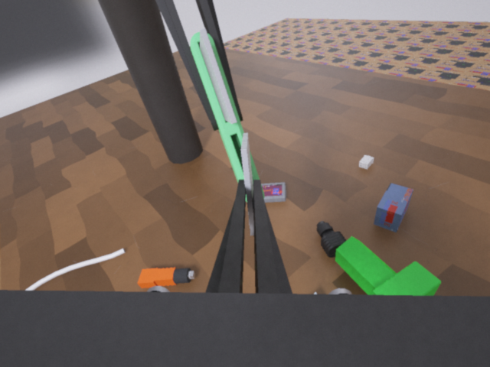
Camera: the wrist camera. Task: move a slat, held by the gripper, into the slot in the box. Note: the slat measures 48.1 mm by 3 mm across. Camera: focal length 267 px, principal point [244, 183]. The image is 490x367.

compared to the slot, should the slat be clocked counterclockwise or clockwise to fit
counterclockwise

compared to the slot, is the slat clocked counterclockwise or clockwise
clockwise

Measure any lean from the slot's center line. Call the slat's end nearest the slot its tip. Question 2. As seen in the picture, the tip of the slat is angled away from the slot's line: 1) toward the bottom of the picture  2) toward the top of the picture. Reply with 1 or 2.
2

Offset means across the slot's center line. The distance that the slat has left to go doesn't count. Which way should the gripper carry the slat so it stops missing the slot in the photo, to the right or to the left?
It should carry it to the left.

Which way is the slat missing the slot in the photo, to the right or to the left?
It's missing it to the right.

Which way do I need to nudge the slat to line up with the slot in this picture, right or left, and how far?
Left, 2 mm

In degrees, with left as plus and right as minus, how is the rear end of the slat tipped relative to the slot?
+10°

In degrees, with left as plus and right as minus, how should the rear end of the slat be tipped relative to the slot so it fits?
-10°

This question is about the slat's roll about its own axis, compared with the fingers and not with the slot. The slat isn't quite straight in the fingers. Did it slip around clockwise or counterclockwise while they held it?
It slipped around counterclockwise, 6 degrees.

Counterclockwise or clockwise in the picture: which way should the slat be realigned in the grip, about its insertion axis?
clockwise
